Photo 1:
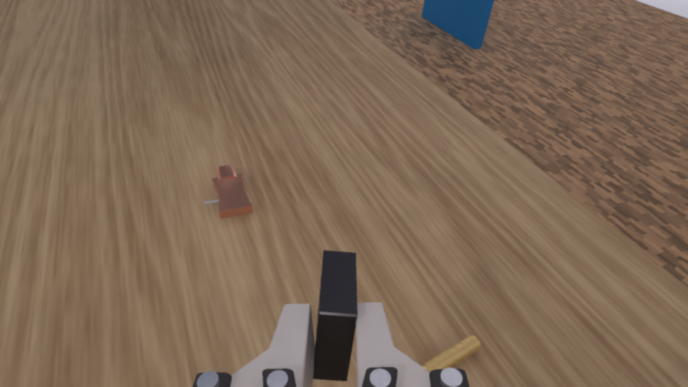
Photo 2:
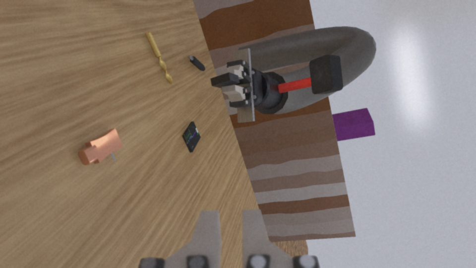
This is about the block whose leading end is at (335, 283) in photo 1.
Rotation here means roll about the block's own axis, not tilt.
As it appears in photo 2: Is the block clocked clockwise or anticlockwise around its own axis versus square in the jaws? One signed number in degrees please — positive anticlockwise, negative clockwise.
7
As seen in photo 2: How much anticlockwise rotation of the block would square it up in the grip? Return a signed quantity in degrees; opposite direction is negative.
-7
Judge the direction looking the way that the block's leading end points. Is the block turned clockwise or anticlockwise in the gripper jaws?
clockwise
